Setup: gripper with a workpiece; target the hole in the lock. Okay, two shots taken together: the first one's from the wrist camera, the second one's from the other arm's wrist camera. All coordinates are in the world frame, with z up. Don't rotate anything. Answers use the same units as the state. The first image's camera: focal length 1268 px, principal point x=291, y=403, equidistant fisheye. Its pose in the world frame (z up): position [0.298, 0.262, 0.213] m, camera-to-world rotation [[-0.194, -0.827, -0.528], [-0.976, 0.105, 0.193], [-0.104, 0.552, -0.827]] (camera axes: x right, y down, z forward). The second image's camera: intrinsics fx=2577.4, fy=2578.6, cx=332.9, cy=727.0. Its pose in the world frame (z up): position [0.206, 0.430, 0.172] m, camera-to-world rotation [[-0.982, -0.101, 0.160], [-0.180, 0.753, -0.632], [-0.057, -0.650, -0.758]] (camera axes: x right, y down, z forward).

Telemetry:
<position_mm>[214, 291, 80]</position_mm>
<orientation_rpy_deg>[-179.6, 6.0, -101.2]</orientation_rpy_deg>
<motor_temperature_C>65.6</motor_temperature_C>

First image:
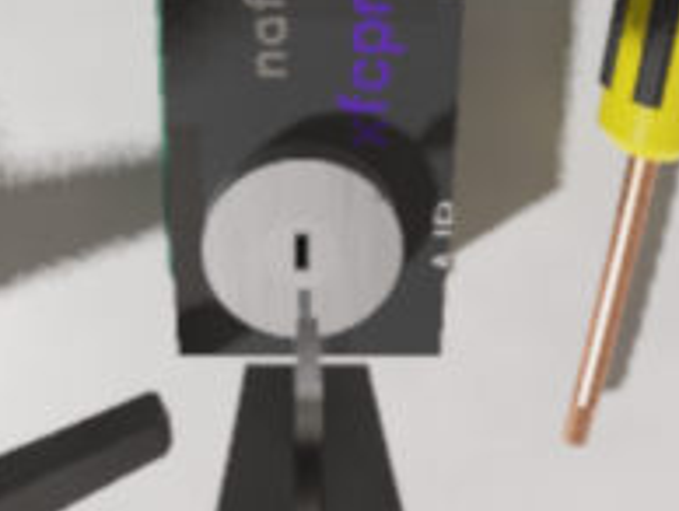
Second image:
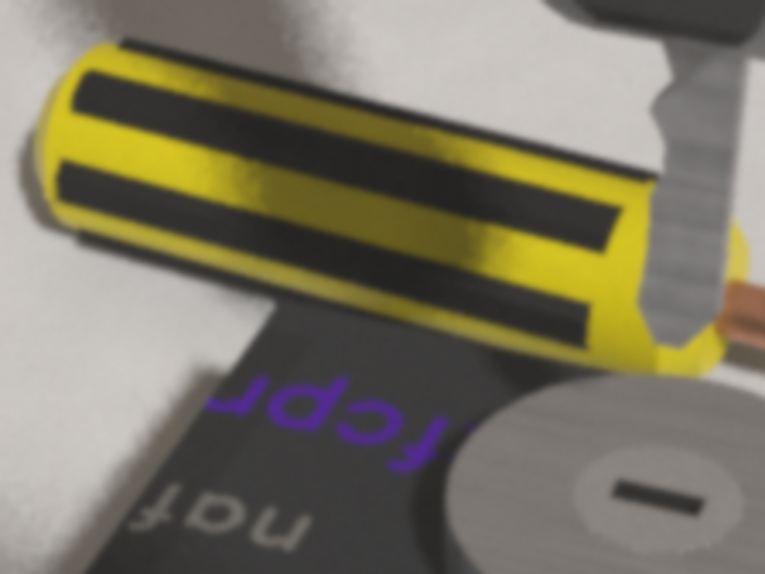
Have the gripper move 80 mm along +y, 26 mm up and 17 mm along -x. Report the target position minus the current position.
[-17, 80, 26]
